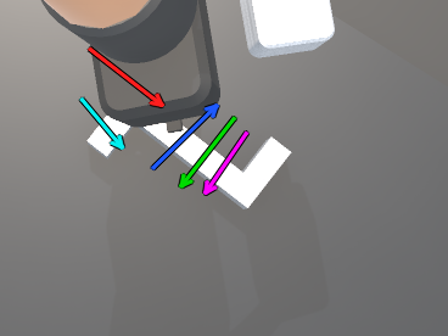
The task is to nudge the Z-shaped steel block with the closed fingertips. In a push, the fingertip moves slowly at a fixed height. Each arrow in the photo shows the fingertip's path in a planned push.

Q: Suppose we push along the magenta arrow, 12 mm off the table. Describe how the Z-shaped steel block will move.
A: It slides, and turns clockwise by about 30° (seen from above).
